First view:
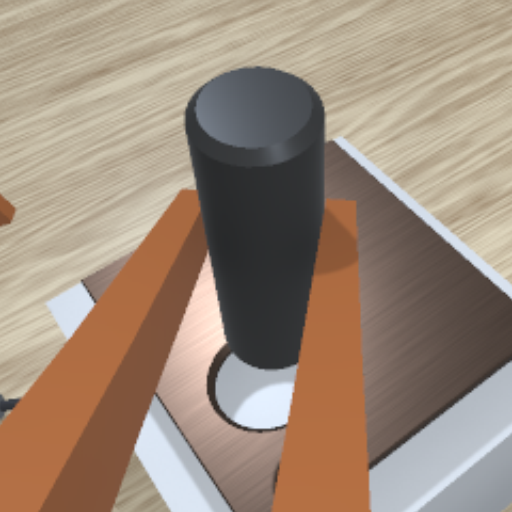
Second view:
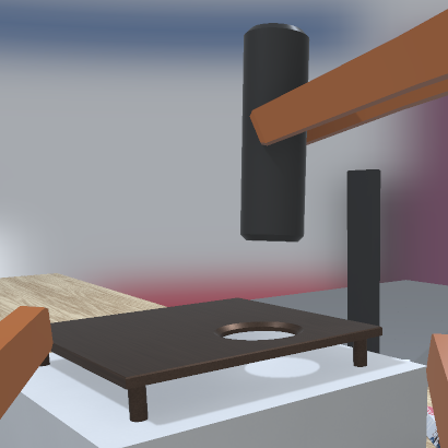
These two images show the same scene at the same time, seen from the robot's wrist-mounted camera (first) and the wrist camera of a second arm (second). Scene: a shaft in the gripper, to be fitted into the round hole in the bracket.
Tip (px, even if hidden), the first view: [274, 329]
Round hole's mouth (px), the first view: [266, 376]
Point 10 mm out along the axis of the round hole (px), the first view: [260, 356]
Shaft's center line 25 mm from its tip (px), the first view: [268, 266]
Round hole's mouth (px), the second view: [258, 330]
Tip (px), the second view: [272, 241]
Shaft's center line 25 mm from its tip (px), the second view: [273, 167]
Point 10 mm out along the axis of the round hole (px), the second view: [258, 301]
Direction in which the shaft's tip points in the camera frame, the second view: [-0.03, 0.99, 0.12]
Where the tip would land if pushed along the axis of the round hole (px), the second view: [274, 326]
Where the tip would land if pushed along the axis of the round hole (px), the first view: [289, 393]

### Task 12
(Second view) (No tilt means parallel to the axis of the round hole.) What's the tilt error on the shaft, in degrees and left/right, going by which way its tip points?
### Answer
3° left

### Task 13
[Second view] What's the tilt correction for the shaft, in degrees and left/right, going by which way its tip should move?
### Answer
3° right

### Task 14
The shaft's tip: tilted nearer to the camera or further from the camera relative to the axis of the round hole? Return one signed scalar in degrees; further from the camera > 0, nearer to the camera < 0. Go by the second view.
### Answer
-5

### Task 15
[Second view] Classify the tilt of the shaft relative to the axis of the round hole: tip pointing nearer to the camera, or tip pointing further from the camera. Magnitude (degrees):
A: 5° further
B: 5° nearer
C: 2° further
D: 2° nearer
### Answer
B

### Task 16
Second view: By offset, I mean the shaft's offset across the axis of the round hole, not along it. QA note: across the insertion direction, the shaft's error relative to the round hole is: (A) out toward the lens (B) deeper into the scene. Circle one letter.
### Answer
B

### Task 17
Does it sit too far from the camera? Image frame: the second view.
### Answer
Yes.

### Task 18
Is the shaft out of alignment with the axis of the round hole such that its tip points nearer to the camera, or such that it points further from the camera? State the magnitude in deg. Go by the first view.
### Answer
Further, 4°

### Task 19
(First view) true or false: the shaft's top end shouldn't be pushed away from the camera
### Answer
false
